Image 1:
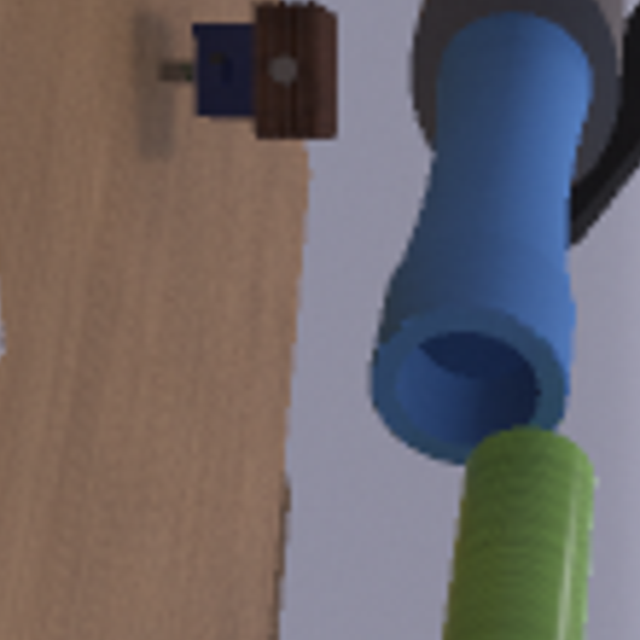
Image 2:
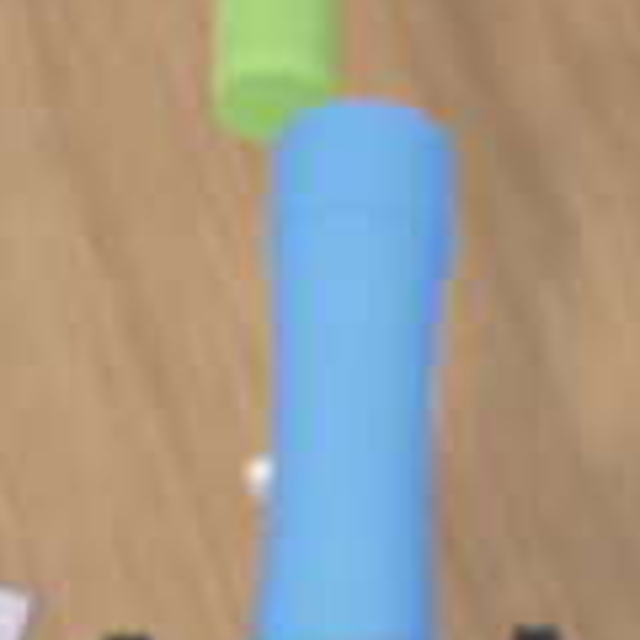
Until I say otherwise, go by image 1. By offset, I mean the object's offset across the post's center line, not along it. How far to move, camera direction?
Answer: 7.6 mm away from the camera.
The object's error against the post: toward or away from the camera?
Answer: Toward
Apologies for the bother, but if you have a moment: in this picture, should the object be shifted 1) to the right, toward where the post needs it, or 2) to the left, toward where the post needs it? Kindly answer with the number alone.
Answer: 1
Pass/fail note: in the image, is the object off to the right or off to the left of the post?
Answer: Off to the left
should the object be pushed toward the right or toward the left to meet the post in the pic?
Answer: toward the right
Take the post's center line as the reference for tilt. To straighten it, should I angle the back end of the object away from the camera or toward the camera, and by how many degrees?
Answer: Toward the camera, 3 degrees
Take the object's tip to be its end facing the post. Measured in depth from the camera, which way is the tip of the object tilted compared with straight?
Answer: Toward the camera
